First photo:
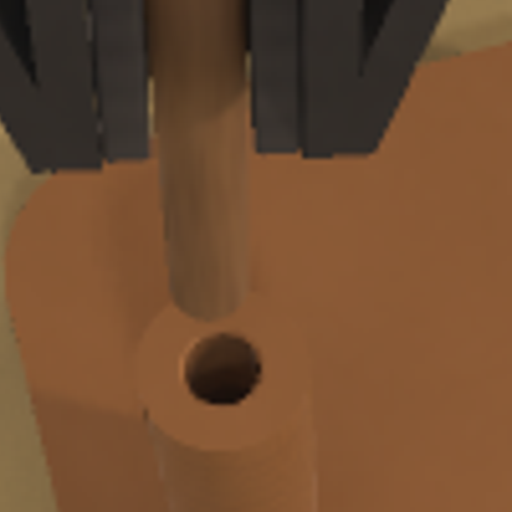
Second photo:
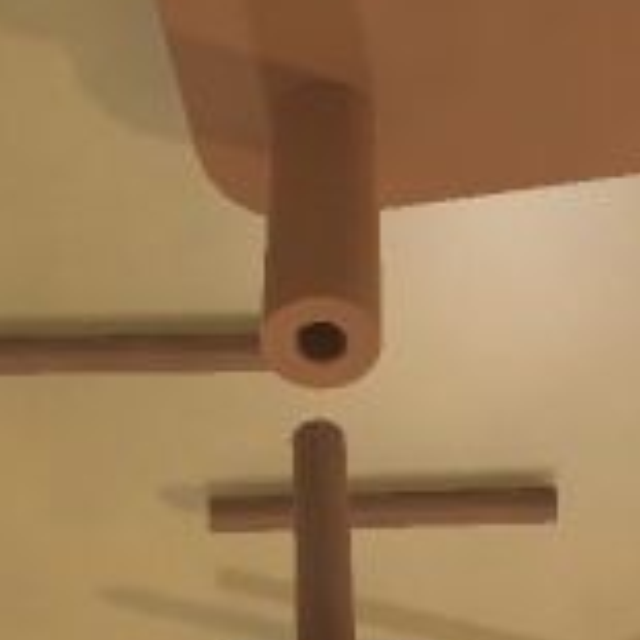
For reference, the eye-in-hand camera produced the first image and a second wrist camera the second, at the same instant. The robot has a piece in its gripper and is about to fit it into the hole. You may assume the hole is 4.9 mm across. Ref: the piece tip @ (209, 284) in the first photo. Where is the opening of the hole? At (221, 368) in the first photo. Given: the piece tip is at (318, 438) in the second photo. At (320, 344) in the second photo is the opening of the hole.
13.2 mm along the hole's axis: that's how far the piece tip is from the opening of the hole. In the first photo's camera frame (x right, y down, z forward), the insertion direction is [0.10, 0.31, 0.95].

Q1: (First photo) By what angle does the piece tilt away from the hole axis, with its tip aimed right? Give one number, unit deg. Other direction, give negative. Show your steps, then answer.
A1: Tip at (209, 284)
30 mm back along its center line: (197, 56)
If it were straight, that would be at (171, 55)
The difference has a component of 25.7 px right
At about 21.34 px/mm, that's 25.7 / 21.34 = 1.2 mm
Its tail end leans asin(1.2 / 30) = 2° that way, so its tip points left
=> -2
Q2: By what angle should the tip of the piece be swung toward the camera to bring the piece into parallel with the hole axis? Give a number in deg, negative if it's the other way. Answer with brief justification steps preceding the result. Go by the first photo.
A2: Tip at (209, 284)
30 mm back along its center line: (197, 56)
If it were straight, that would be at (171, 55)
The difference has a component of 5.2 px toward the camera
At about 19.22 px/mm, that's 5.2 / 19.22 = 0.3 mm
Its tail end leans asin(0.3 / 30) = 1° that way, so its tip points away from the camera
=> 1
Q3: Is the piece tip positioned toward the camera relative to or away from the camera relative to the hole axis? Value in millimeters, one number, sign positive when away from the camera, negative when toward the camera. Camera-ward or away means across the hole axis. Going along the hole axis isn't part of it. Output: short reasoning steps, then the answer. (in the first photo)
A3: The first photo: tip at (209, 284), hole at (221, 368)
The second photo: tip at (318, 438), hole at (320, 344)
Let g be the gap along the axis, d the offset away from the first photo's camera, and s the offset to the right in the first photo
s ≈ 0.1 mm
In the first photo it looks 5.0 mm out along the axis: 0.33 g + 0.94 d = 5.0
In the second photo it looks 8.2 mm out along the axis: 0.66 g - 0.75 d - 0.07 s = 8.2
Solving: g = 13.2 mm, d = 0.7 mm
=> 0.7
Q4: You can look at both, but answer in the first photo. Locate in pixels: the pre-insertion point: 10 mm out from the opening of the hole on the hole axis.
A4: (212, 313)
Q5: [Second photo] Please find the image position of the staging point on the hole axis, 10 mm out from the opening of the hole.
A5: (319, 419)
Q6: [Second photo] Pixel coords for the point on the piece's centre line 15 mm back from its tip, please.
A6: (323, 567)
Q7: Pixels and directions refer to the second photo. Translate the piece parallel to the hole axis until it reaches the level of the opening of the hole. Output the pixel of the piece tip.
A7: (320, 339)
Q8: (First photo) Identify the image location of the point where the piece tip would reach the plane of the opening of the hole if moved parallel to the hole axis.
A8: (221, 358)
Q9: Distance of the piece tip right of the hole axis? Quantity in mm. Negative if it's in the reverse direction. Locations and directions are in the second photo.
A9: 0.0
